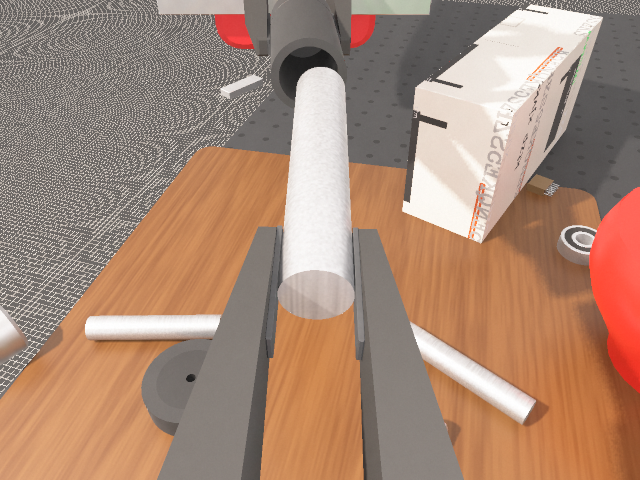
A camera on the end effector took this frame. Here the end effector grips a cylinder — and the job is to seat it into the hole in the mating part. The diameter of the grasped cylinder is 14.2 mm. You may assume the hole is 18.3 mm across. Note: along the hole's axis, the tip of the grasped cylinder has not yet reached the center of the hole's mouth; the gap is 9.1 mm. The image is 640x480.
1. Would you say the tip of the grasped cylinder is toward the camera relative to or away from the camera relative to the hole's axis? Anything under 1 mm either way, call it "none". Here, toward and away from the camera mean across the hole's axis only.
none
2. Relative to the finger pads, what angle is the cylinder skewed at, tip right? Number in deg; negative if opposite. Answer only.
0
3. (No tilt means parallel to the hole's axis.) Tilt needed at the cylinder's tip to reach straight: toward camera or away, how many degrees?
Away, 2°
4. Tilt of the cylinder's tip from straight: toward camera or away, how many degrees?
Toward, 2°
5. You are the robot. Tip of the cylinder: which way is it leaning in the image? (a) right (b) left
a
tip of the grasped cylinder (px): x=320, y=89
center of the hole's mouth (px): x=309, y=76
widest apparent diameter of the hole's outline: 60 px
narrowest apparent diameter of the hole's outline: 57 px
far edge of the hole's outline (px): x=313, y=103
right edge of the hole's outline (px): x=338, y=71
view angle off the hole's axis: 24°
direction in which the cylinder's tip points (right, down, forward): [0.01, -0.70, 0.72]
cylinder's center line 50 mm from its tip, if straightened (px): x=338, y=190
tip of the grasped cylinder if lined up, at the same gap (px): x=310, y=89
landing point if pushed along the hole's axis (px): x=318, y=76
